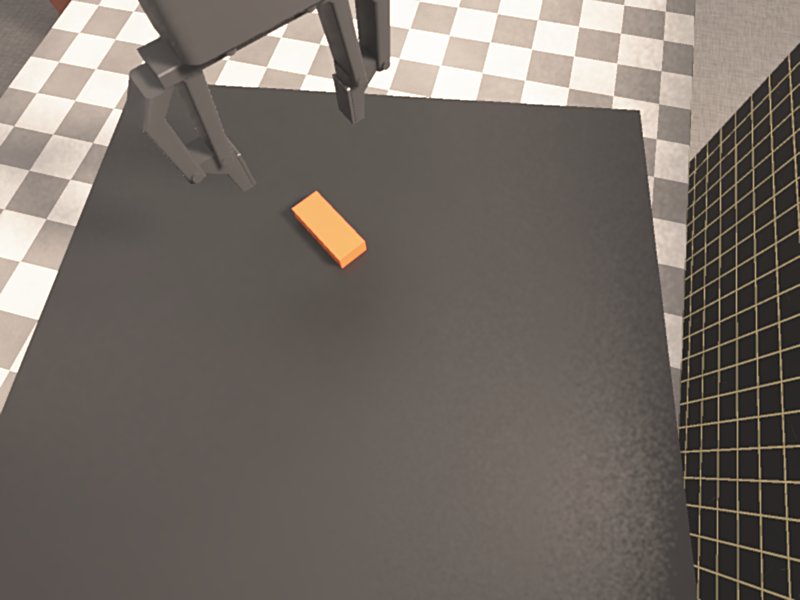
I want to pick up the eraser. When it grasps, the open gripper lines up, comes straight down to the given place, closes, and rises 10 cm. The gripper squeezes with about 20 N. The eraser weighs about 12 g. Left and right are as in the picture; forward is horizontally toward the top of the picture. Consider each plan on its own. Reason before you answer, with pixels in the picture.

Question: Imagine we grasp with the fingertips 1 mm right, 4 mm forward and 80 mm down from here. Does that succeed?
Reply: Open fingertips: (291, 243) and (362, 196)
Their height above the table: 21 mm
Way in: clear.
Between the pads: nothing. They close 9 mm short of it.
Answer: No.

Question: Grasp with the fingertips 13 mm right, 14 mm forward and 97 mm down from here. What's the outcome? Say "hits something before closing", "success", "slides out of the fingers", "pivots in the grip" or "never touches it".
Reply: Open fingertips: (314, 241) and (380, 197)
Their height above the table: 4 mm
Way in: clear.
The fingers overlap it by 8 mm from their tips.
Width at the pads: 22 mm
Once gripped, the pads press on it head-on.
Weight: about 12 g
Center of mass: (329, 229), 1 mm horizontally from the middle of where it's gripped
The pads can hold that.
Answer: success

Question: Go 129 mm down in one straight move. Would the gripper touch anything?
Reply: Path of the gripper's tip: (299, 145) to (336, 255)
Height above the table: 101 mm to -28 mm
After 103 mm, a finger hits the table at (360, 210).
Answer: Yes
